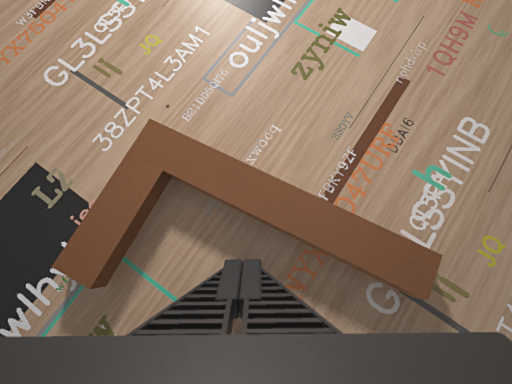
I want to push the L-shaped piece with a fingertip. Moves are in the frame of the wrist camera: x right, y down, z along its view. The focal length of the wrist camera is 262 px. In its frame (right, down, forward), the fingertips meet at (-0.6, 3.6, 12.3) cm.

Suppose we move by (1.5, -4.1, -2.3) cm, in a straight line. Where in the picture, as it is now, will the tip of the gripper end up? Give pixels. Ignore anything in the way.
(278, 177)

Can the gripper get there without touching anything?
Yes.

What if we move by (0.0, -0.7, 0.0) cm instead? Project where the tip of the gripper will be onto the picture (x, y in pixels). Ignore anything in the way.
(244, 252)

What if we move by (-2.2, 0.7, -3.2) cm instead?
(174, 313)
